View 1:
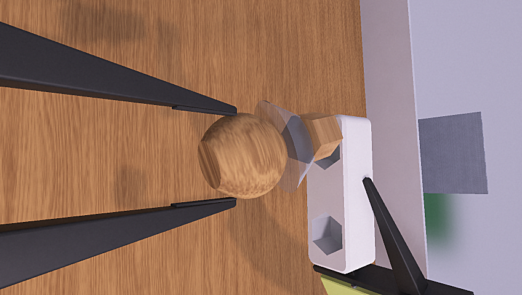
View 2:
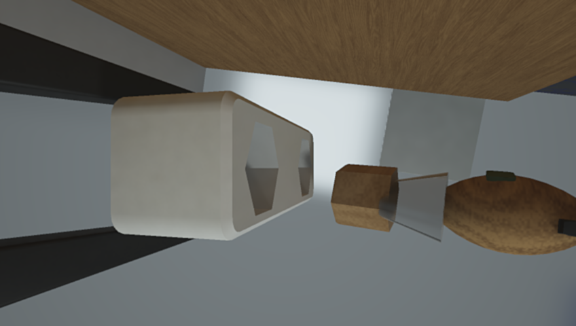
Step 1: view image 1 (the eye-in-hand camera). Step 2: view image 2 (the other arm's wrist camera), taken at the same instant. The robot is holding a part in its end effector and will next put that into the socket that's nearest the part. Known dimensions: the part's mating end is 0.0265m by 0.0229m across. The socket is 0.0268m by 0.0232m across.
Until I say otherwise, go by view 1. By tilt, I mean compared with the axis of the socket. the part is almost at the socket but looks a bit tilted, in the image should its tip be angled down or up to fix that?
its tip should be angled down.
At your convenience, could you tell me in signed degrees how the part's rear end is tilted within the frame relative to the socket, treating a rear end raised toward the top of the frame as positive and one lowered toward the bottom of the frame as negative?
-11°
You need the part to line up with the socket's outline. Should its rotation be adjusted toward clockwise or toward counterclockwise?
It should be adjusted toward clockwise.
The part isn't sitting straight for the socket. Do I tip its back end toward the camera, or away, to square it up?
Away
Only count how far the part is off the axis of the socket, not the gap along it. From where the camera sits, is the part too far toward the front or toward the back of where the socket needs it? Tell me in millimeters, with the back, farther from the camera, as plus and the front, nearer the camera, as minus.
-10.1 mm
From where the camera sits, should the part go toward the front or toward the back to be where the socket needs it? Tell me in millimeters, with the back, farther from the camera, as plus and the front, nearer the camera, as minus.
+10.1 mm
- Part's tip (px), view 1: [323, 133]
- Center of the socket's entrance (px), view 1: [324, 148]
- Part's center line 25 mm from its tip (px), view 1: [296, 140]
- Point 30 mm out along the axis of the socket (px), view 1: [289, 148]
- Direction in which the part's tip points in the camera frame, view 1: [0.71, -0.19, 0.68]
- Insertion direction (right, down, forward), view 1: [0.78, 0.01, 0.63]
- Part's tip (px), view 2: [340, 192]
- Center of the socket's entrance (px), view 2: [305, 167]
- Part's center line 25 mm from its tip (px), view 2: [401, 200]
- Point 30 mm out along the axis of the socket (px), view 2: [380, 167]
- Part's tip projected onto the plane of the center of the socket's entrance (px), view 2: [309, 192]
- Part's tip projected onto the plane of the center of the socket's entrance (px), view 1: [338, 134]
